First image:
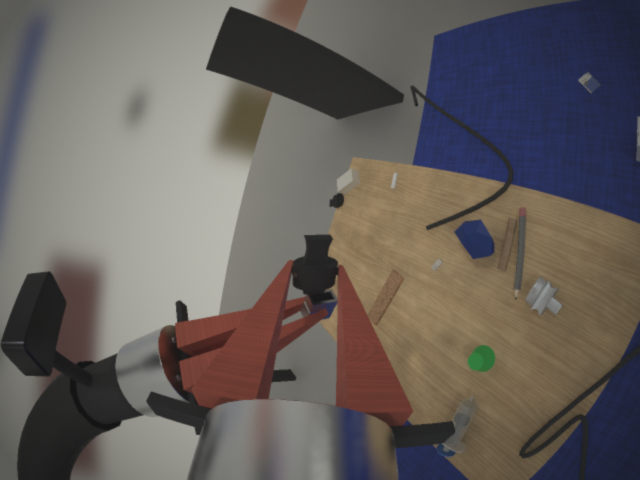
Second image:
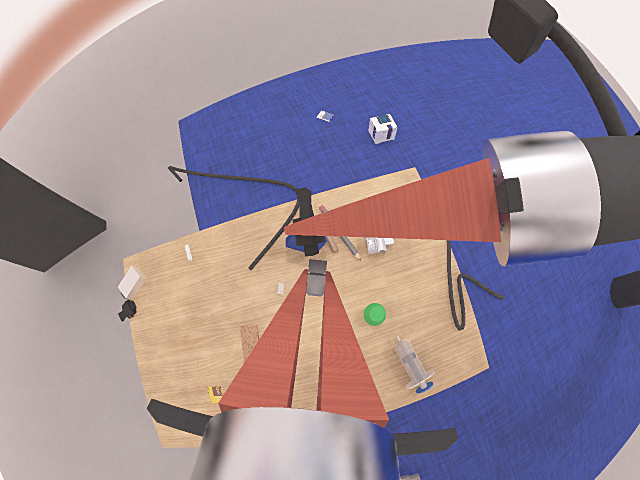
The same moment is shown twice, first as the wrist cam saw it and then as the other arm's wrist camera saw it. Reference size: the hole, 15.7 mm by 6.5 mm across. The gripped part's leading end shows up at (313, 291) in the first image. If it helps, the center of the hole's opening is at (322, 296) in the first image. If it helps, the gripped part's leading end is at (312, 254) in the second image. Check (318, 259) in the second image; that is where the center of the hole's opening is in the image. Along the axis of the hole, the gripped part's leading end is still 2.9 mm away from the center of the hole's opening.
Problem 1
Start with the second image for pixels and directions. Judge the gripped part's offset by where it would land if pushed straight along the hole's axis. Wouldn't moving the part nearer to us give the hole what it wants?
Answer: No
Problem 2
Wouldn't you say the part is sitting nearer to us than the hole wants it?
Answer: Yes
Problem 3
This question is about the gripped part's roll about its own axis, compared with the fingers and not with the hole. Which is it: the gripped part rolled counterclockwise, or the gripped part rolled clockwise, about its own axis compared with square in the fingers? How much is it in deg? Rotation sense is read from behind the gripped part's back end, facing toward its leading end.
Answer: 16 deg counterclockwise
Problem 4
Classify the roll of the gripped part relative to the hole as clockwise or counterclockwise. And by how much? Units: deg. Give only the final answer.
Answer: 12 deg clockwise
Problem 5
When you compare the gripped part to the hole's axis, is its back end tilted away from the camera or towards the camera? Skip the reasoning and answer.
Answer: Towards
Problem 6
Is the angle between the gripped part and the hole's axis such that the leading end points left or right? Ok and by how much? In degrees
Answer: 13 deg right
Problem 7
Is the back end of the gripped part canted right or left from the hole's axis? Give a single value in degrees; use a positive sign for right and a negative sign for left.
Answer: -13
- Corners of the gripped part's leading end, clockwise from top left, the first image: (302, 289), (321, 288), (323, 293), (303, 294)
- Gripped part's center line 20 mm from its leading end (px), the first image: (315, 268)
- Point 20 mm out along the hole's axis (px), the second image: (321, 231)
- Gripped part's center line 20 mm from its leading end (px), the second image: (308, 225)
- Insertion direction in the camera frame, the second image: [-0.10, 0.99, -0.07]
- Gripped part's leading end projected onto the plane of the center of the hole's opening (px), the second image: (311, 259)
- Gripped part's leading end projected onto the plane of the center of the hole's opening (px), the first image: (312, 293)
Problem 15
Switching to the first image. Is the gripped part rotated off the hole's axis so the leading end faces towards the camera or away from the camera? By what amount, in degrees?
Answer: 7 deg towards
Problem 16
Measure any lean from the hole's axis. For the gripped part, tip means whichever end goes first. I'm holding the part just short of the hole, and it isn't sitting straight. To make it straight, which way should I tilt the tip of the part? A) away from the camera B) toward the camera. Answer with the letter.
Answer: A
